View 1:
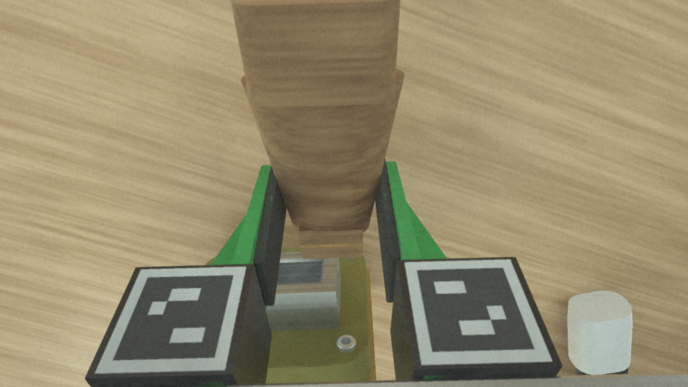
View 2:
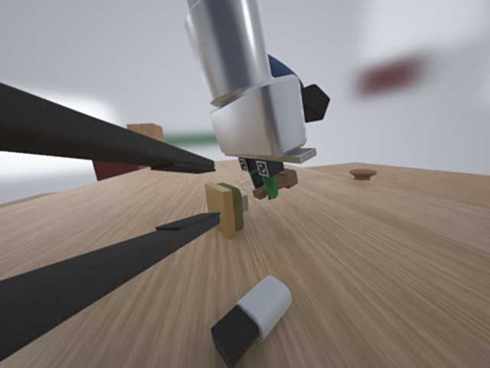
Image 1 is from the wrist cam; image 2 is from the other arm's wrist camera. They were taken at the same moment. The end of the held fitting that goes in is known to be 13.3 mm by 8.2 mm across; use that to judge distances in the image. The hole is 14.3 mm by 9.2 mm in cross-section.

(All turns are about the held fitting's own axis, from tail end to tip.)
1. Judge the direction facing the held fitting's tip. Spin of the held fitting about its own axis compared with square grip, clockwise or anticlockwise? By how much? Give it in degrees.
0 degrees

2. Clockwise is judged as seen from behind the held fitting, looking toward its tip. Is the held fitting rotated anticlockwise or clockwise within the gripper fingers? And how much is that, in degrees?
0 degrees

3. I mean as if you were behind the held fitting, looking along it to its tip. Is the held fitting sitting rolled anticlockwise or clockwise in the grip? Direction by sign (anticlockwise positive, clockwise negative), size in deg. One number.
0
